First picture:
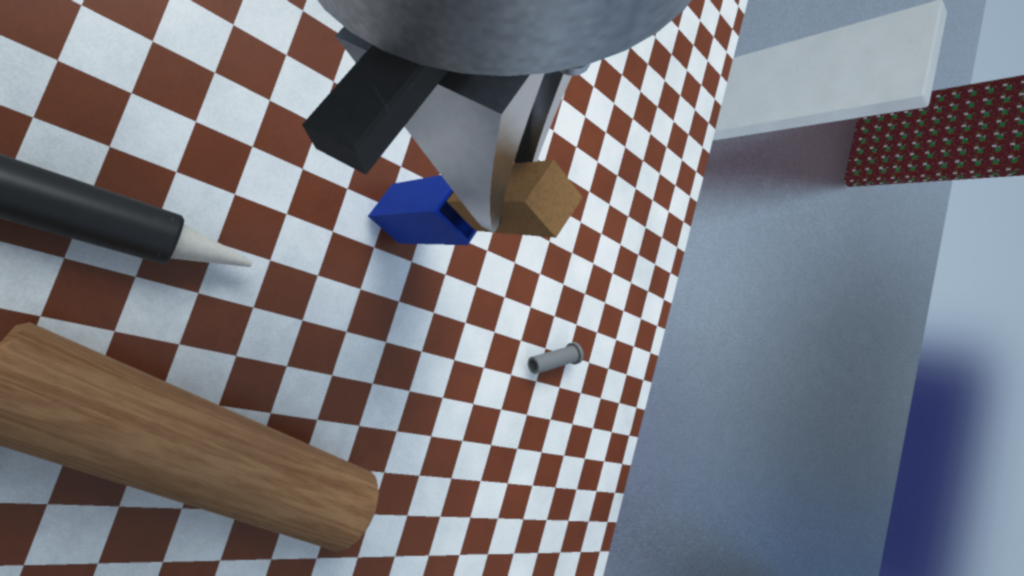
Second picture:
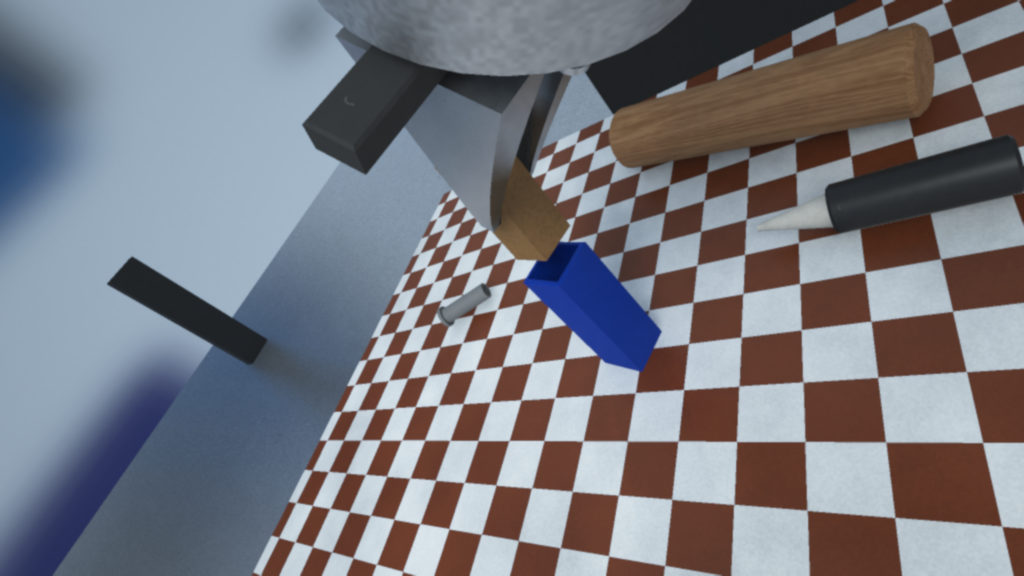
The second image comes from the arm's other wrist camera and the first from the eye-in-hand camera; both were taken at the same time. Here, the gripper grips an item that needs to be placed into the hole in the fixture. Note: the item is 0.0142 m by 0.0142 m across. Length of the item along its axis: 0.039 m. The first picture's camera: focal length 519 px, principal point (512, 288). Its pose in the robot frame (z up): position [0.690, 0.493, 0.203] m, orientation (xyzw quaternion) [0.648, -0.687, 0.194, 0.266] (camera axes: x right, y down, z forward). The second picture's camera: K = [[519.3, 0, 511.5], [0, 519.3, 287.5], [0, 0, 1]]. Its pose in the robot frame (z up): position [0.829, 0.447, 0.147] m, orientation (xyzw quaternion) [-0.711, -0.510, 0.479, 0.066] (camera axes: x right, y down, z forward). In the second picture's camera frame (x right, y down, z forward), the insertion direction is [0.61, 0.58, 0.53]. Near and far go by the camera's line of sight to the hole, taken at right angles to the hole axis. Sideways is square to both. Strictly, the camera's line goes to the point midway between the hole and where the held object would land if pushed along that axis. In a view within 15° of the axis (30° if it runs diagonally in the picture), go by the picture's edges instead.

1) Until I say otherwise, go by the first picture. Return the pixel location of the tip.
(474, 199)
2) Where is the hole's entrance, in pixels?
(465, 208)
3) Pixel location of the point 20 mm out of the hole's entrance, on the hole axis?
(500, 206)
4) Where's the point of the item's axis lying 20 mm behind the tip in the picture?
(511, 199)
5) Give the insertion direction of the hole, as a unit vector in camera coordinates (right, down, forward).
[-0.62, -0.08, 0.78]
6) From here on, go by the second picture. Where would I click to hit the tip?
(543, 243)
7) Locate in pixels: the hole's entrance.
(552, 262)
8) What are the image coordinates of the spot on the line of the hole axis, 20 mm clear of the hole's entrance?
(515, 222)
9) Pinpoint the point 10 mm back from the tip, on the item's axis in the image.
(524, 220)
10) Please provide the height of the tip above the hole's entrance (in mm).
9.8
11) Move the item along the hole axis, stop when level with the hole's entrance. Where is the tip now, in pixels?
(561, 262)
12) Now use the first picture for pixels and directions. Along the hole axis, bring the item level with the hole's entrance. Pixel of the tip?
(457, 201)
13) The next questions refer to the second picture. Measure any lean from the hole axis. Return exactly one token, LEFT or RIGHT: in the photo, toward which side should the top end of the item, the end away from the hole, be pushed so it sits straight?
LEFT
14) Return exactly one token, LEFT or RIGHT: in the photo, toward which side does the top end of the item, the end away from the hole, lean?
RIGHT
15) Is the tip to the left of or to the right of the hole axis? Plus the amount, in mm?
1.9 mm right
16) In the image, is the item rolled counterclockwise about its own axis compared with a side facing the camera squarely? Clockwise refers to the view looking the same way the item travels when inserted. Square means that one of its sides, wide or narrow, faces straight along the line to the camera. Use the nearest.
yes
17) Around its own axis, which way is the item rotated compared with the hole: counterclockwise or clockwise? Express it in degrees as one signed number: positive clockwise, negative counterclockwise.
0
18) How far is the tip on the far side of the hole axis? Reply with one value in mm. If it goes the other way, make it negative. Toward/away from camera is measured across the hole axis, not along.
-3.4
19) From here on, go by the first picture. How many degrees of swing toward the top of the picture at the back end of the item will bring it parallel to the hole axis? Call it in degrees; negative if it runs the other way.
3
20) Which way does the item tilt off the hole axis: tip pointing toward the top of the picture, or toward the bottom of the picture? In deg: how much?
3° up
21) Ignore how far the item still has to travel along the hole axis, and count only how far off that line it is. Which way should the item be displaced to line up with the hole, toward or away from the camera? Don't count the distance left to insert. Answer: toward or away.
away
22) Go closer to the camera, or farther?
Farther.
